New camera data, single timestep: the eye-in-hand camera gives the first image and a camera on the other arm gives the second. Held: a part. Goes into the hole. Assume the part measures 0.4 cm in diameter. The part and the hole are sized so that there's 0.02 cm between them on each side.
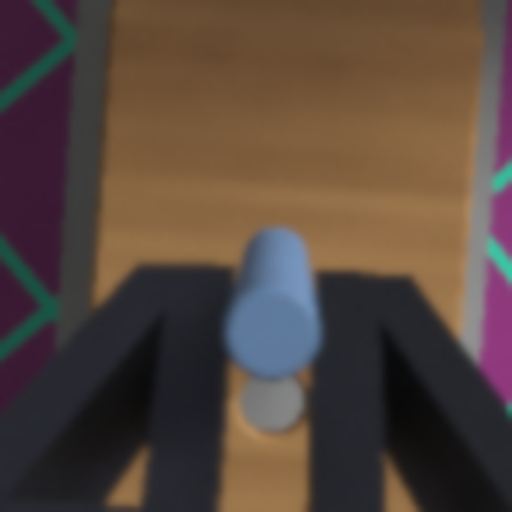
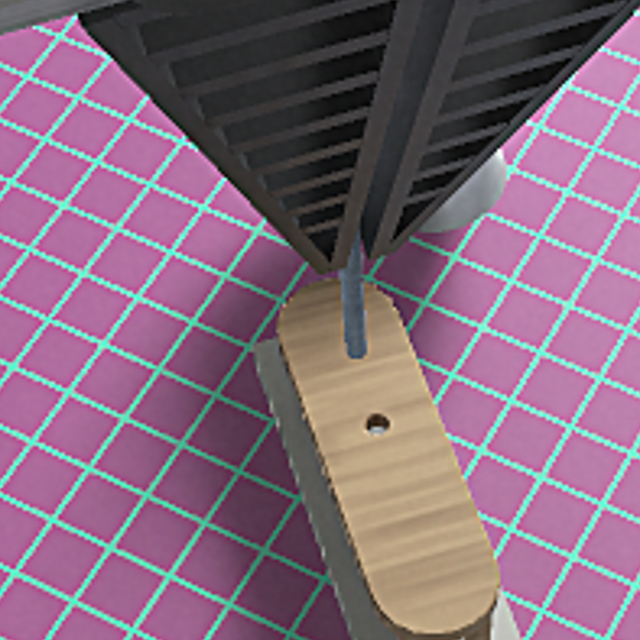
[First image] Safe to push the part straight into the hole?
Not yet. Move the part 10 mm toward the bottom of the picture. Then push it straight in.
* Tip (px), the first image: [275, 259]
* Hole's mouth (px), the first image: [272, 404]
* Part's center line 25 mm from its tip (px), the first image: [273, 285]
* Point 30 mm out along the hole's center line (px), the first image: [280, 447]
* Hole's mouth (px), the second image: [376, 424]
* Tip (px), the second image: [356, 351]
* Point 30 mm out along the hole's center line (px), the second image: [373, 327]
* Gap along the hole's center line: 11 mm
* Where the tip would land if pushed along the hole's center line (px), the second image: [358, 385]
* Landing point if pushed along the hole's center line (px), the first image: [272, 254]
